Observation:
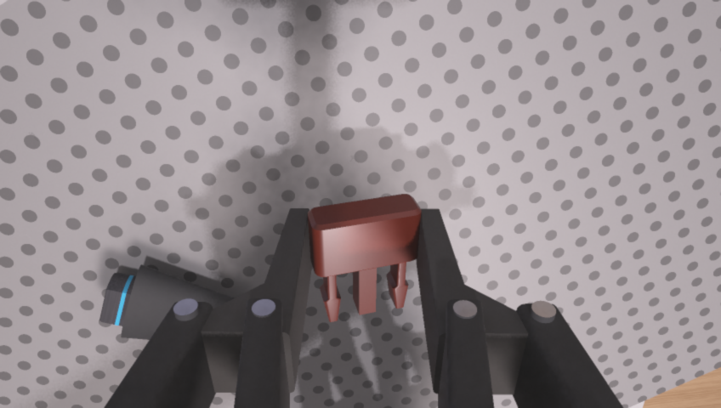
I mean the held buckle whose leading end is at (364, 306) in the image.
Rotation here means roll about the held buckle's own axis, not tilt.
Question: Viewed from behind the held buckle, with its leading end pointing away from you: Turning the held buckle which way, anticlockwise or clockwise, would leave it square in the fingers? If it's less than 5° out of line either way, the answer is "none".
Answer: clockwise
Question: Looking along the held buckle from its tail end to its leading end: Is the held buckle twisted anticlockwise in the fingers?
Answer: yes
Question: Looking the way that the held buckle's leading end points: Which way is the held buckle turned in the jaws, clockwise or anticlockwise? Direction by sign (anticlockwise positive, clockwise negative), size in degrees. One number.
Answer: 16
